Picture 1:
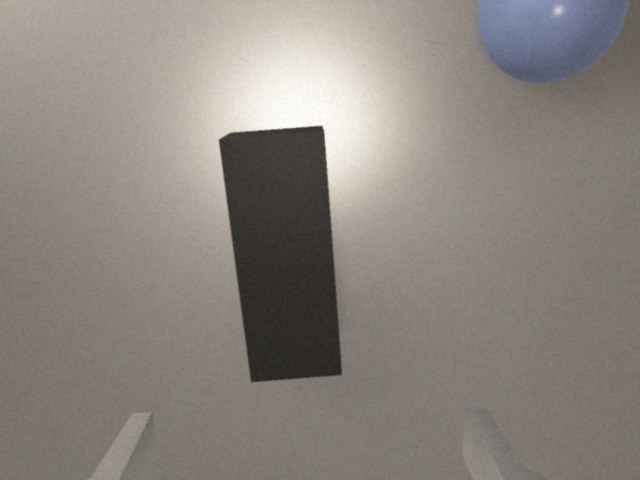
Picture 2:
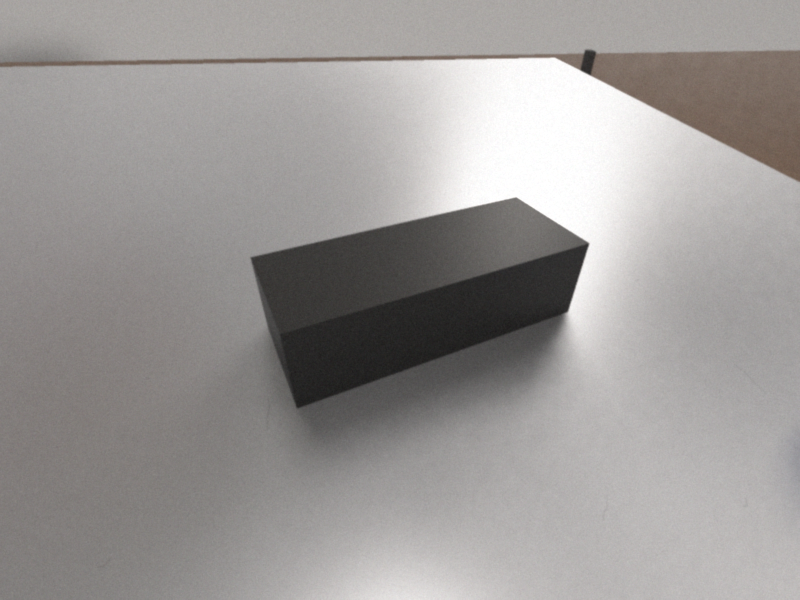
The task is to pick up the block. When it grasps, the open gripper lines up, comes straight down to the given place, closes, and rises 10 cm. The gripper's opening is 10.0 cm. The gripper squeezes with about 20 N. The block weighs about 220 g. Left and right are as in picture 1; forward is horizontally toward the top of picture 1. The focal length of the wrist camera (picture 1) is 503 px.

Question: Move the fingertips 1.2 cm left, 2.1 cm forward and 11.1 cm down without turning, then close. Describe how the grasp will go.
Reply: It's held firmly, and lifts cleanly.
